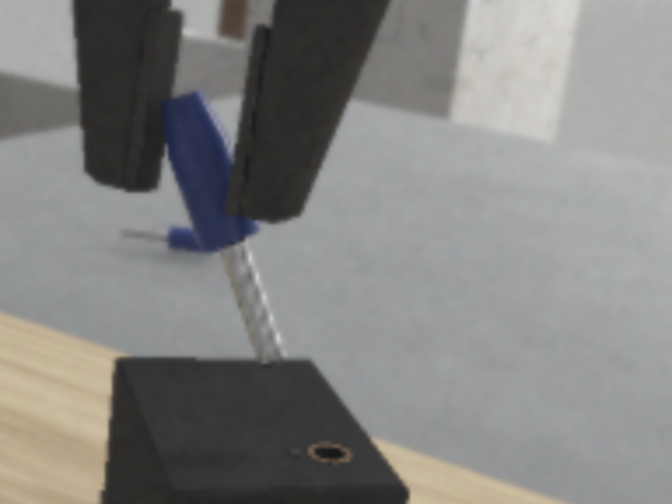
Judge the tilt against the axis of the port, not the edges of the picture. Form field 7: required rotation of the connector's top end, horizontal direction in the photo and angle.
Right, 26°

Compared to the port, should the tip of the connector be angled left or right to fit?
Left.

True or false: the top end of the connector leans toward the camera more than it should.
False

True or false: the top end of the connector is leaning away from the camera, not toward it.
True

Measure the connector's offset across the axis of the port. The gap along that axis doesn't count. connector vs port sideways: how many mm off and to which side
9.4 mm, left

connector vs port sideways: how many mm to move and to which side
9.4 mm, right

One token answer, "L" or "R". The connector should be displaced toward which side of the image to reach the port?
R
